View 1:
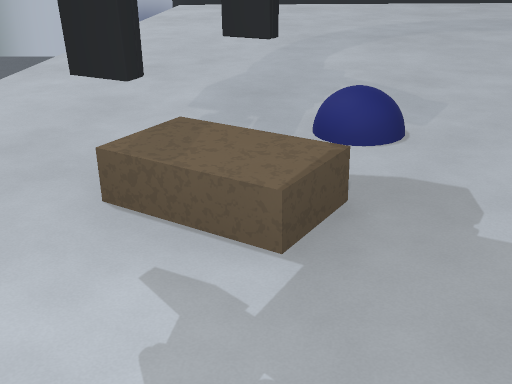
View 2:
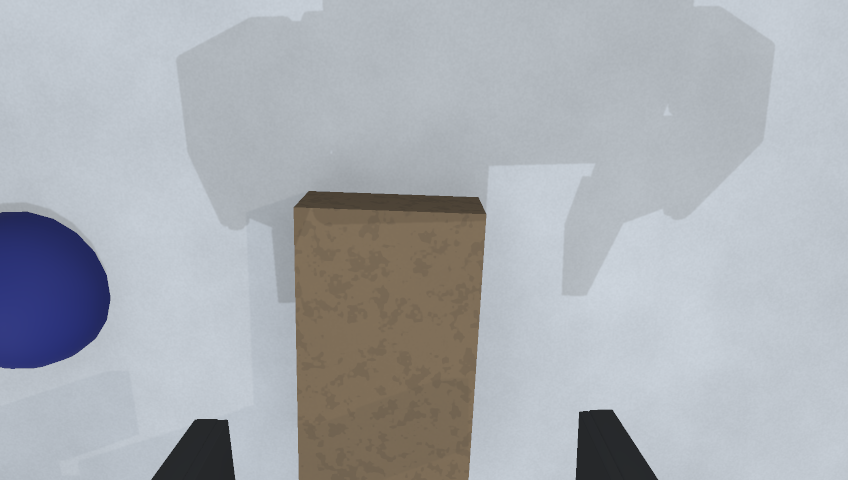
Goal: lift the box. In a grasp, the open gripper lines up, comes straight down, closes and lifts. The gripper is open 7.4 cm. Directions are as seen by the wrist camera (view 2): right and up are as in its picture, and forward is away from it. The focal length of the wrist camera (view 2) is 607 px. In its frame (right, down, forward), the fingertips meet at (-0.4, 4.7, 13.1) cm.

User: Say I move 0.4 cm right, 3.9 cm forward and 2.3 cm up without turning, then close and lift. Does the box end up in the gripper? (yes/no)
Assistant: yes
